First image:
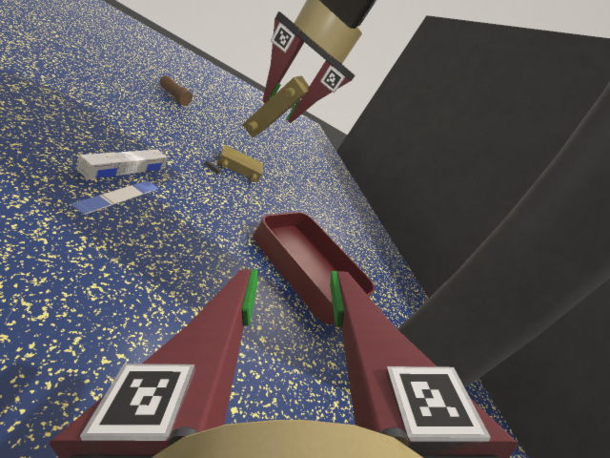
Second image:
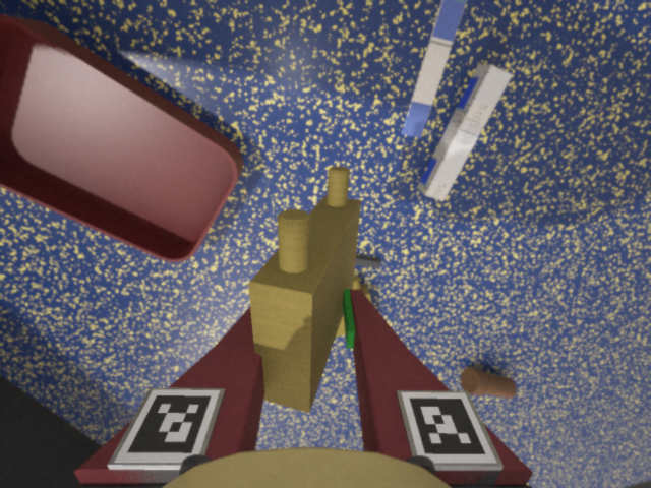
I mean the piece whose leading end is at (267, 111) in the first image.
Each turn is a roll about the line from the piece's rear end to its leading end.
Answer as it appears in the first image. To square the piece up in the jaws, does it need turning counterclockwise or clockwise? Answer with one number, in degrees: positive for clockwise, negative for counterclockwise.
-16.3
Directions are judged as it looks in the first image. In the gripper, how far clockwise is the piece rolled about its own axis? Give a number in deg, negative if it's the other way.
16.3
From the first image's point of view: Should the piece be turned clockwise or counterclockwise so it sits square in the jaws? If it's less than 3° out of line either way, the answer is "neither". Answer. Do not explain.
Counterclockwise
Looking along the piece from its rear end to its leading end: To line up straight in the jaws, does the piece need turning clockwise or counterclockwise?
Clockwise
